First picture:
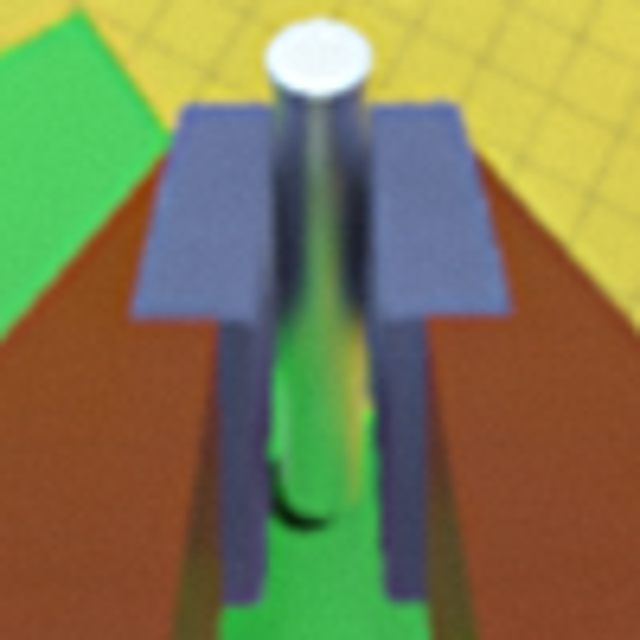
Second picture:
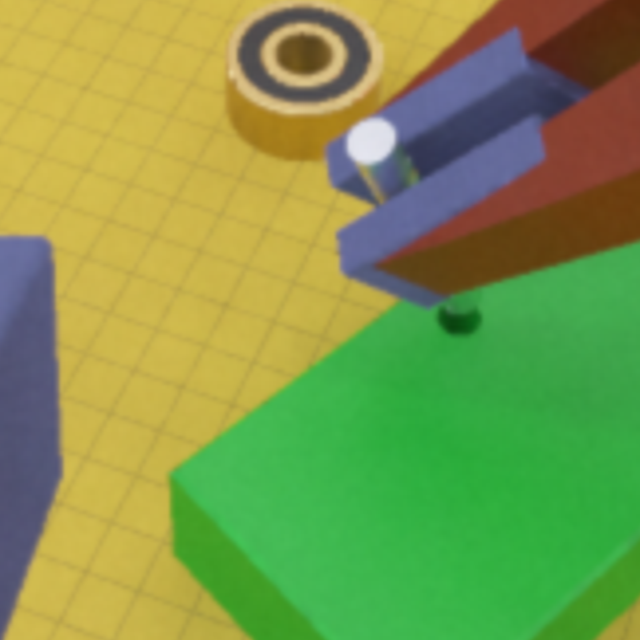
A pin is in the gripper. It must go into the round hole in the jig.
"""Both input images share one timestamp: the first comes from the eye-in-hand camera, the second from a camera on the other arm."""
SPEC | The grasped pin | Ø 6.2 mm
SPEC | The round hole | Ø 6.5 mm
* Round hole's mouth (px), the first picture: (302, 490)
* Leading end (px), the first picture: (323, 481)
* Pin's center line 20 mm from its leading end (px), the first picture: (321, 316)
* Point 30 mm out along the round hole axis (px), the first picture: (354, 381)
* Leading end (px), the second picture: (461, 294)
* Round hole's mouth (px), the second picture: (459, 317)
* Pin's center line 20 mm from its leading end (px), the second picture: (424, 231)
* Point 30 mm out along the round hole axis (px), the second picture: (476, 186)
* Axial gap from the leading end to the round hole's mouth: 0.0041 m
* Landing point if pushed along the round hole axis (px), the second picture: (459, 310)
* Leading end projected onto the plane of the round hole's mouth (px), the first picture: (316, 493)
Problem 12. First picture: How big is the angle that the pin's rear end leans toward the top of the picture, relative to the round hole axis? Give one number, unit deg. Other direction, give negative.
+20
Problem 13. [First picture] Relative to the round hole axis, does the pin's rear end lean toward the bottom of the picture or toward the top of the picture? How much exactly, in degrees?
20 degrees up
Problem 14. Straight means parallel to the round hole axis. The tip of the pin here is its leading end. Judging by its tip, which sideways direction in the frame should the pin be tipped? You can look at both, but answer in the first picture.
Left
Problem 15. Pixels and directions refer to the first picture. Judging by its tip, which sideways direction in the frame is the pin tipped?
Right
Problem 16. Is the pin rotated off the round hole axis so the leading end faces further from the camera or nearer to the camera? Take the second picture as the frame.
Further
